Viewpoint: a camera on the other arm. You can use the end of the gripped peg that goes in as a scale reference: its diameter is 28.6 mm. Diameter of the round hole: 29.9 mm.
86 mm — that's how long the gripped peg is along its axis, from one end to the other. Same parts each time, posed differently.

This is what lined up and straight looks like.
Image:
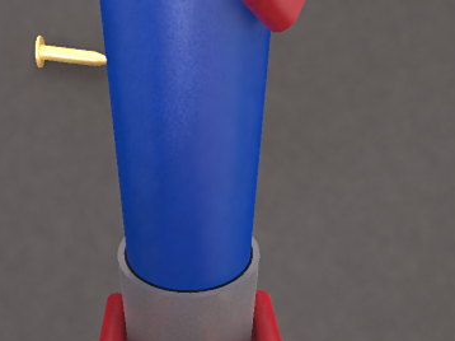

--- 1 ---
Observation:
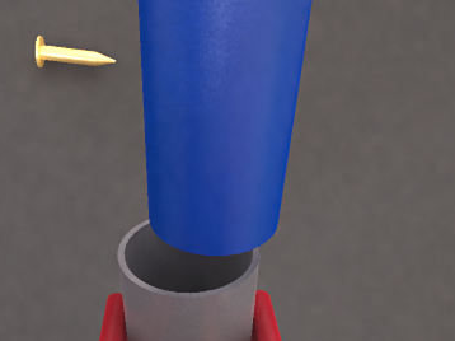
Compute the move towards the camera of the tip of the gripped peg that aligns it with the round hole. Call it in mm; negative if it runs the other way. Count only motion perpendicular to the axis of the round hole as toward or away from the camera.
+1

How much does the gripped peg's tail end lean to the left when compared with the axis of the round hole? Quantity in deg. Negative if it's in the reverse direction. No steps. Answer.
-1

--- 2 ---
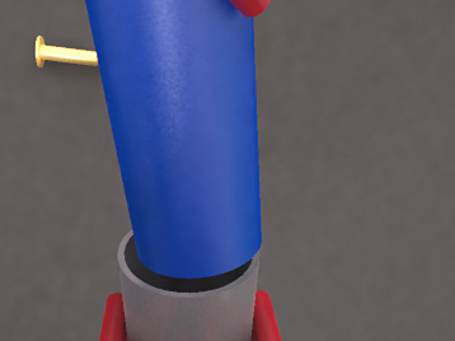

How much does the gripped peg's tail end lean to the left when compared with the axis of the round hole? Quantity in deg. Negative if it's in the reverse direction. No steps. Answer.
+6

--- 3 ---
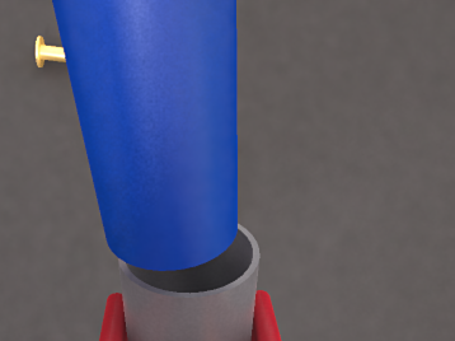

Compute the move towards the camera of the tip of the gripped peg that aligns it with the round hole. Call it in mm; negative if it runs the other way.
-3

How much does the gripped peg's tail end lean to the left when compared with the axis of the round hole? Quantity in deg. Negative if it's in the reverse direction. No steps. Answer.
+4

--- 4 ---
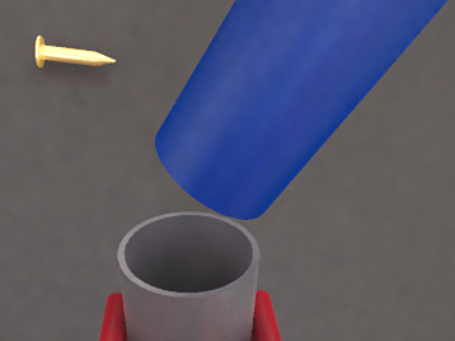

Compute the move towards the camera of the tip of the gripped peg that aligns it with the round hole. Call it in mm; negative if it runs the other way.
+5

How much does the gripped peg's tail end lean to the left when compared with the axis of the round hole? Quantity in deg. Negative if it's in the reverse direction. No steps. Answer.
-31

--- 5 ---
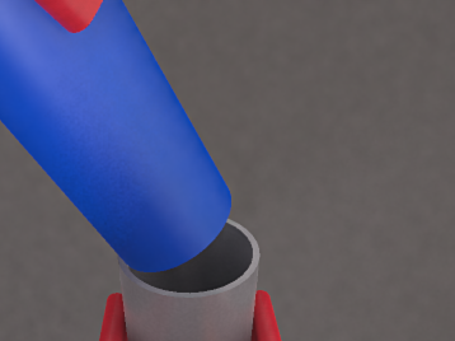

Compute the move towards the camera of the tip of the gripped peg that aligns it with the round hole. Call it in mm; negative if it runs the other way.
+2

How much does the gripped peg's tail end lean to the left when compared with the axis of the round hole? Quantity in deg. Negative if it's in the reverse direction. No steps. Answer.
+27
